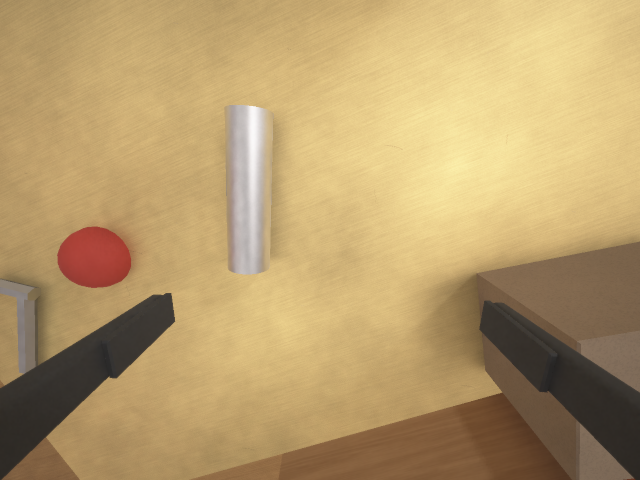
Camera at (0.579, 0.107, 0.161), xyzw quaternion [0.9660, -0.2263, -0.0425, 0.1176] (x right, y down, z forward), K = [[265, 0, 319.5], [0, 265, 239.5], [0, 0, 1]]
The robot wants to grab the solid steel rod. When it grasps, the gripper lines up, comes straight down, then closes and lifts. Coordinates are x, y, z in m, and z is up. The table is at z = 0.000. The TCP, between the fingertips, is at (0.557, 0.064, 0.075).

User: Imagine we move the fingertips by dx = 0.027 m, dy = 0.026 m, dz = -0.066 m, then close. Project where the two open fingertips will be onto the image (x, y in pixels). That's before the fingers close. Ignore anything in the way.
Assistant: (251, 194) and (445, 197)

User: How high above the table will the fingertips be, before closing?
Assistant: 0.009 m

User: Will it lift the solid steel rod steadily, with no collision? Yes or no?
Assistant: No
